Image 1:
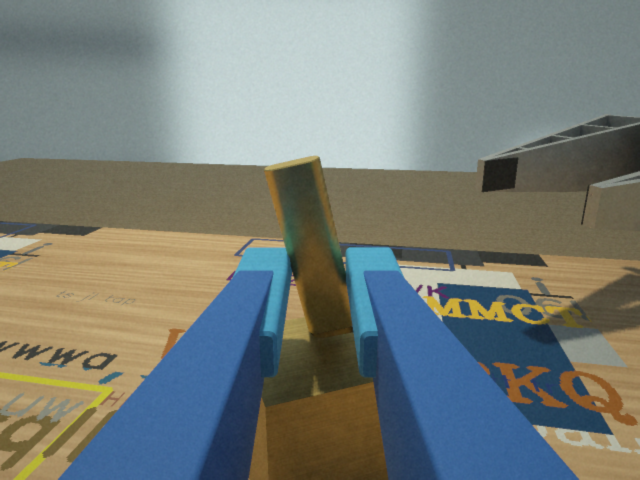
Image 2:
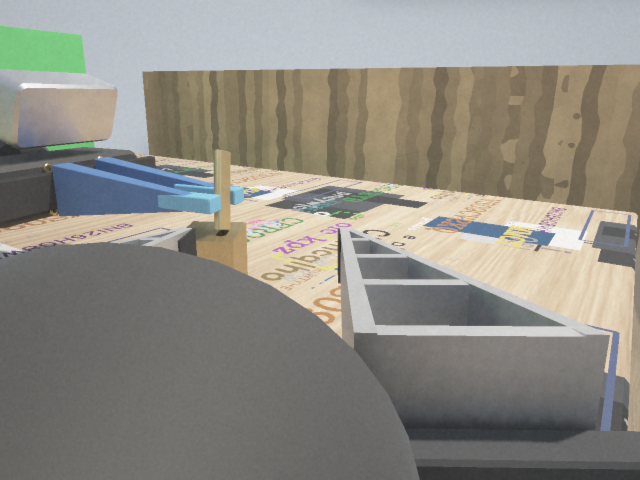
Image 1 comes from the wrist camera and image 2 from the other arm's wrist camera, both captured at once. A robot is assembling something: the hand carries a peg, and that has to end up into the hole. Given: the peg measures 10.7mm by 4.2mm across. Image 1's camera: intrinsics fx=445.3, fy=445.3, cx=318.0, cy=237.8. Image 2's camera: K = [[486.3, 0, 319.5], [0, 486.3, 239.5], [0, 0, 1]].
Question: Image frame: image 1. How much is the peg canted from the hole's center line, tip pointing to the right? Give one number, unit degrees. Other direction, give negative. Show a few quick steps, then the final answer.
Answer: Tip at (332, 325)
30 mm back along its center line: (300, 197)
If it were straight, that would be at (333, 189)
The difference has a component of 33.1 px to the left
At about 5.16 px/mm, that's 33.1 / 5.16 = 6.4 mm
Its top leans asin(6.4 / 30) = 12° that way, so its tip points to the right
Final answer: +12
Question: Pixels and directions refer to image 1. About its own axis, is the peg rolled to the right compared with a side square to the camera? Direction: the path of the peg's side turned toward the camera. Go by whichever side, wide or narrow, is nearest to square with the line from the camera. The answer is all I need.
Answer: no
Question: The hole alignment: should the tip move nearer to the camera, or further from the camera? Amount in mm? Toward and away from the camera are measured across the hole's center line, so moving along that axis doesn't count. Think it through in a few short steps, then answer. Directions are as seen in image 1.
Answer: Image 1: tip at (332, 325), hole at (335, 329)
Image 2: tip at (222, 229), hole at (222, 232)
Let g be the gap along the axis, d the offset away from image 1's camera, and s the offset to the right in image 1
s ≈ -0.7 mm
In image 1 it looks 0.8 mm out along the axis: 0.87 g + 0.5 d = 0.8
In image 2 it looks 0.0 mm across the axis (right is positive): 0.82 d - 0.58 s = 0.0
Solving: g = 1.2 mm, d = -0.5 mm
Final answer: 0.5 mm further
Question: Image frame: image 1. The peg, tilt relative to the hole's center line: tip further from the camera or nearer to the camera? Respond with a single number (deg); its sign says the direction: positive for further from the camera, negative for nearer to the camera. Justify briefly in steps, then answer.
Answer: If it were straight, the peg would be seen about 61° from end-on
It's seen about 56° from end-on
Its top leans 61 - 56 = 5° nearer to the camera, so its tip points further from the camera
Final answer: +5
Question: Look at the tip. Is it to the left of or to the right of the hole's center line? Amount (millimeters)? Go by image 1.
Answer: 0.7 mm left
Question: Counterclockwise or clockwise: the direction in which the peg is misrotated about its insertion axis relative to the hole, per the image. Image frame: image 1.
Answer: clockwise
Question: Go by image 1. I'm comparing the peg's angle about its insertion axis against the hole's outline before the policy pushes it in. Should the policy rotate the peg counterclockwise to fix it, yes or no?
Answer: Yes.
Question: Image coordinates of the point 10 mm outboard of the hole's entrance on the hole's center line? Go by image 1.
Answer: (336, 287)
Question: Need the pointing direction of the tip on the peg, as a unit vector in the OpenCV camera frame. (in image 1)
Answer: [0.22, 0.89, 0.39]
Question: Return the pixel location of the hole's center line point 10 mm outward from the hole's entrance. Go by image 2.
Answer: (221, 212)
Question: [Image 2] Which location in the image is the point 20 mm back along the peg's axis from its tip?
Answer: (222, 187)
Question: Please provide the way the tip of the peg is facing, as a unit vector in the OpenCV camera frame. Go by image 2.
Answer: [-0.01, 1.00, 0.05]
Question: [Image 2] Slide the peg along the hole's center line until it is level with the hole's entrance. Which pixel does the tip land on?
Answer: (222, 232)
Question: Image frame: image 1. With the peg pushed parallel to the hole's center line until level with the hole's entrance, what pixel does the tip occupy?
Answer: (332, 330)
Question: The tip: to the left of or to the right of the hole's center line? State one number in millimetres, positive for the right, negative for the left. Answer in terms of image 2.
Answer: 0.0
